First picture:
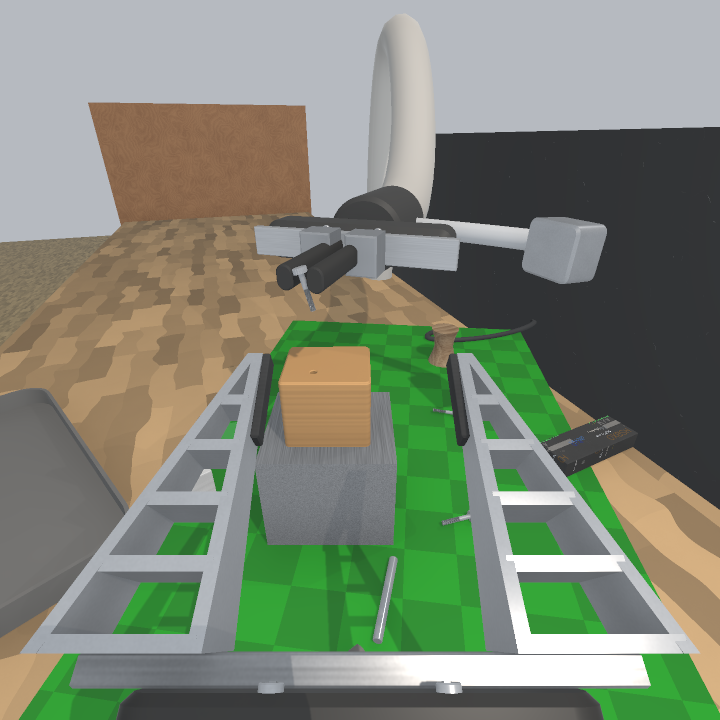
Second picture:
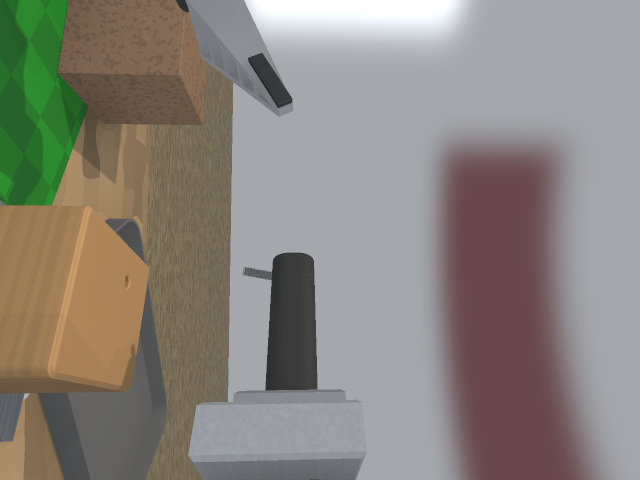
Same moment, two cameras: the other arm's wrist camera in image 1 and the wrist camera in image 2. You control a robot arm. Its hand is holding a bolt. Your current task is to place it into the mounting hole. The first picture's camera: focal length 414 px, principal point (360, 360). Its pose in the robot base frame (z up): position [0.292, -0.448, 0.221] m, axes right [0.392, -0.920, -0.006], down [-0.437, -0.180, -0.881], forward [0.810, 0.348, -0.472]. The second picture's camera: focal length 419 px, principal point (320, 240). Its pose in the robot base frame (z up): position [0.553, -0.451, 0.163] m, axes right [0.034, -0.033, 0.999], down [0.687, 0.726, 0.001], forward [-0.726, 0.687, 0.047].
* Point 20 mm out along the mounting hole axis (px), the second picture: (191, 281)
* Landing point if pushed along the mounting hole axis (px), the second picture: (126, 271)
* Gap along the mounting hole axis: 36.8 mm
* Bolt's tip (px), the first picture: (313, 310)

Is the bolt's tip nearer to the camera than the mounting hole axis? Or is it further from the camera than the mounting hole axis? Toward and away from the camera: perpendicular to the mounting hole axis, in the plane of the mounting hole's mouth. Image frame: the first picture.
Nearer

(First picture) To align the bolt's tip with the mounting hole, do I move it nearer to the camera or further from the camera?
Further

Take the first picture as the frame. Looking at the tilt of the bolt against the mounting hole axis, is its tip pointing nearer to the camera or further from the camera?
Nearer

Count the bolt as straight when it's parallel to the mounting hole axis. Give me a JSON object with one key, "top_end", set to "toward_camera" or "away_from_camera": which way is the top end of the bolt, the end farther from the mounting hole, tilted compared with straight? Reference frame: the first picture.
{"top_end": "away_from_camera"}
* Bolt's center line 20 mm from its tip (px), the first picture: (300, 271)
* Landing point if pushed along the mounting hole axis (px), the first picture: (317, 374)
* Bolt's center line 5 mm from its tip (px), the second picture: (258, 273)
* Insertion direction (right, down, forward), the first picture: [0.01, 0.88, 0.47]
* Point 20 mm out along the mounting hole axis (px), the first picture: (311, 338)

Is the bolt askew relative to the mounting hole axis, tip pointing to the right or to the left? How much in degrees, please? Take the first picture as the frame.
Right, 15°

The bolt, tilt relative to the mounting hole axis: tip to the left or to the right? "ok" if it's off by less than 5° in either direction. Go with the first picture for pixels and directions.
Right
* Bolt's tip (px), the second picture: (243, 271)
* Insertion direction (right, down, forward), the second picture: [-1.00, 0.00, -0.05]
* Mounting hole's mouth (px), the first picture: (313, 371)
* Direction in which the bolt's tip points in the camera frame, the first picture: [0.27, 0.89, 0.36]
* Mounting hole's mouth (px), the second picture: (127, 281)

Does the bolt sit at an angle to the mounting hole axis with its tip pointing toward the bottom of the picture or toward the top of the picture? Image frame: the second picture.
Up

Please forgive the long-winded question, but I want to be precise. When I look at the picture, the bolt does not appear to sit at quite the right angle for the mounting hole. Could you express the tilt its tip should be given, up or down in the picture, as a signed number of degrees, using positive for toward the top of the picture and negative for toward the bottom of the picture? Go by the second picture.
-10°
